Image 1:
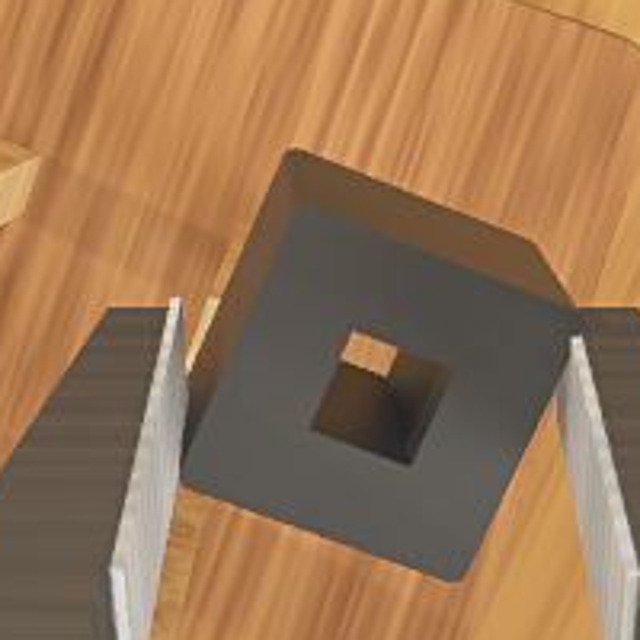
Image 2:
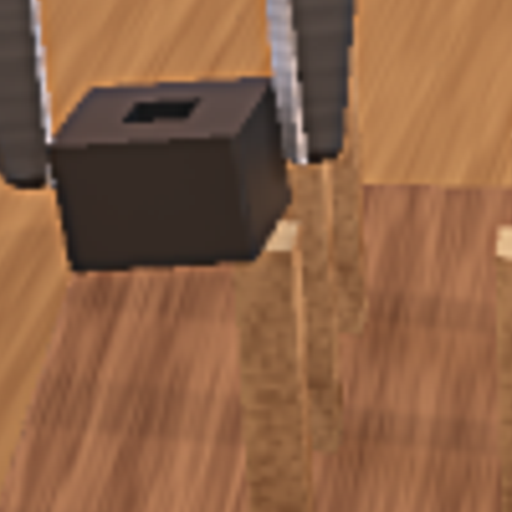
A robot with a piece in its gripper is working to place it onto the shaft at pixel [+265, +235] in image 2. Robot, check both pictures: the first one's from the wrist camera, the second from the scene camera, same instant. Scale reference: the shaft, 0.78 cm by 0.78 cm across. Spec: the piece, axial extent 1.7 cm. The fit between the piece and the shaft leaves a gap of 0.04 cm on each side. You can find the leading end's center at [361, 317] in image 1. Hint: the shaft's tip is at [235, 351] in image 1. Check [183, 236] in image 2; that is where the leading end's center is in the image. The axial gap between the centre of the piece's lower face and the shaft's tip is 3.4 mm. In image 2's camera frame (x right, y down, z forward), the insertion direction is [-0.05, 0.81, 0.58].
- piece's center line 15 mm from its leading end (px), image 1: [379, 390]
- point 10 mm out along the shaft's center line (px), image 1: [228, 377]
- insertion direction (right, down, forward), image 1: [0.00, 0.00, 1.00]
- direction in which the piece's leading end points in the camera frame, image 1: [-0.07, -0.18, 0.98]
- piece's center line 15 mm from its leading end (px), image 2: [163, 124]
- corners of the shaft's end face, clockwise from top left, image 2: [239, 219], [299, 221], [292, 250], [231, 248]
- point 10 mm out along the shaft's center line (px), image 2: [261, 166]
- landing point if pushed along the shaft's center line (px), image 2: [184, 259]
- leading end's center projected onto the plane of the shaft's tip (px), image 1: [359, 309]
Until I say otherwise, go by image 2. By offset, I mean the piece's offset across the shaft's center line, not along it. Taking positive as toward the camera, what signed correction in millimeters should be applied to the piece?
-5.7 mm
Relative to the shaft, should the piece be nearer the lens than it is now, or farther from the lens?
Farther
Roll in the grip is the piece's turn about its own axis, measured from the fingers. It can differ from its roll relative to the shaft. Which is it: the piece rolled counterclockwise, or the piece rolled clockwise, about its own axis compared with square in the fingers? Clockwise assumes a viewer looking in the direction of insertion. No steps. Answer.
clockwise
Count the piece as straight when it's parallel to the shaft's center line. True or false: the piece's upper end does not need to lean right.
false
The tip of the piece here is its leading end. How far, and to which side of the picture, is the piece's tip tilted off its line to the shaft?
5° to the right
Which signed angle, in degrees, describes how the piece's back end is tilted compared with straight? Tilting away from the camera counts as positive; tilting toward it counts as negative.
+10°
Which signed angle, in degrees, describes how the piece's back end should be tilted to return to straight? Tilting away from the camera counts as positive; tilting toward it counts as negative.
-10°
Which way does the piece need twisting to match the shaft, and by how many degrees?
Counterclockwise, 4°
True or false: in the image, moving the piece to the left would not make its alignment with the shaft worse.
False
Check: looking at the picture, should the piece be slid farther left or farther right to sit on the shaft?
Farther right
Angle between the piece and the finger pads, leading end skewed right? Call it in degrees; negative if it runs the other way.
6
